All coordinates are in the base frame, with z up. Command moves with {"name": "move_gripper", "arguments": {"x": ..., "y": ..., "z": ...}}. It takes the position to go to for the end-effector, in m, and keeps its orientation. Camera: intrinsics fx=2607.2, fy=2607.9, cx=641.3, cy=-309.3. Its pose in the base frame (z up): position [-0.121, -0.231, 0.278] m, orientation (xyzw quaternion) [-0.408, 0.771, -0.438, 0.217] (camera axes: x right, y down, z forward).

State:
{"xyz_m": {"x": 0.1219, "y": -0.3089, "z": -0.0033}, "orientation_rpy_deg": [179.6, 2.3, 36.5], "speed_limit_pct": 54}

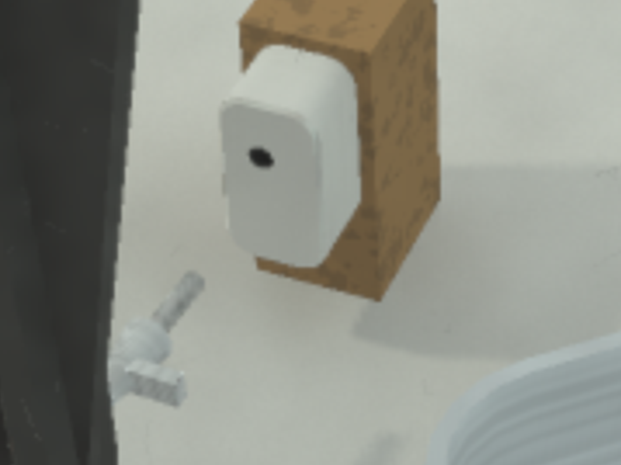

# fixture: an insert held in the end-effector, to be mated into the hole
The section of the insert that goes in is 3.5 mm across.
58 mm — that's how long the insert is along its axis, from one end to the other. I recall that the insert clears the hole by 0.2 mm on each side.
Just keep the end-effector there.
{"name": "move_gripper", "arguments": {"x": 0.1219, "y": -0.3089, "z": -0.0033}}
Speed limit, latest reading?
54%
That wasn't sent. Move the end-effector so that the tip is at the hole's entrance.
{"name": "move_gripper", "arguments": {"x": 0.1323, "y": -0.3258, "z": 0.0044}}
